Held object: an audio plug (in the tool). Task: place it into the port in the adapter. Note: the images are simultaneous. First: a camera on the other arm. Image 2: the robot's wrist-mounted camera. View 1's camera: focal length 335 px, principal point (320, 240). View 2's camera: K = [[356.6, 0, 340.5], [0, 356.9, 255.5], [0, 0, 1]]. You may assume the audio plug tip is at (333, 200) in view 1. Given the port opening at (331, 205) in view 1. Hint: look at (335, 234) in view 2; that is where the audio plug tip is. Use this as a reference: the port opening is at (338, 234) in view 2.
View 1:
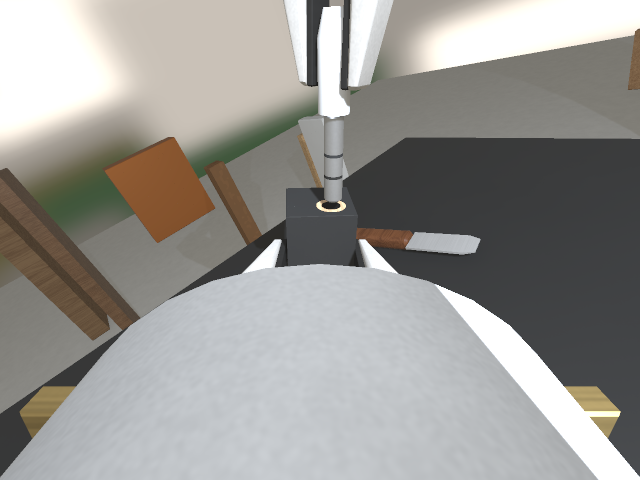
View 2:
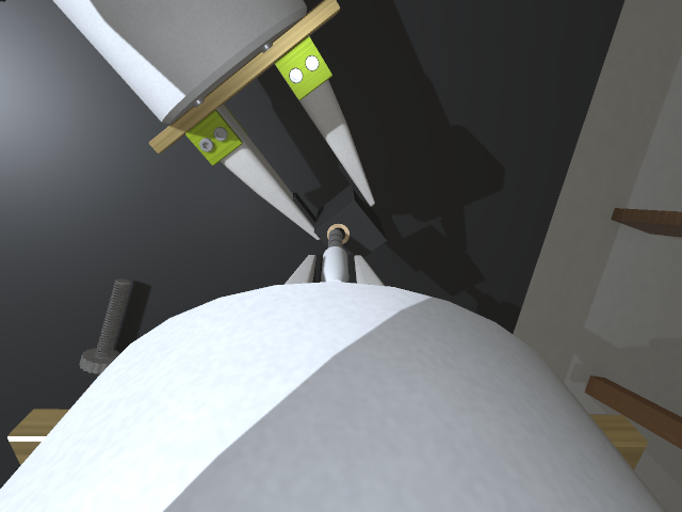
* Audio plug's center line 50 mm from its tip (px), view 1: (334, 37)
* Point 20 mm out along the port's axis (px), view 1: (332, 151)
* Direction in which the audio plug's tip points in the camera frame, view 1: [0.01, 0.84, 0.55]
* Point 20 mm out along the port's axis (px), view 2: (338, 250)
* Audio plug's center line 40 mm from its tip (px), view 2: (335, 267)
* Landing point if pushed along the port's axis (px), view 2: (335, 232)
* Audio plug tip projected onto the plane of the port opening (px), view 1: (332, 207)
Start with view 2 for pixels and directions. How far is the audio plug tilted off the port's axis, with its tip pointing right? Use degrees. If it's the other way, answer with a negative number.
0
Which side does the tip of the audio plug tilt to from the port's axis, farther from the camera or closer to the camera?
Farther
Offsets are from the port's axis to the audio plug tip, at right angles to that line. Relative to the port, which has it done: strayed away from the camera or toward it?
toward
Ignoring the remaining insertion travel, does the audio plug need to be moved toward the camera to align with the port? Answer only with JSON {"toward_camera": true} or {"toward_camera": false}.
{"toward_camera": false}
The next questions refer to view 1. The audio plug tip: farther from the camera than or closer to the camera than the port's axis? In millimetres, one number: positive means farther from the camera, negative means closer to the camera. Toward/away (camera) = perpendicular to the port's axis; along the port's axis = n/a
-1
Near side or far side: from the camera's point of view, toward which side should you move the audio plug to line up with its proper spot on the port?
Far side
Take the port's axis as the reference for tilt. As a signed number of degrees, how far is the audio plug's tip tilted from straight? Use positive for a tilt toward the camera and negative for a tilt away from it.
-2°
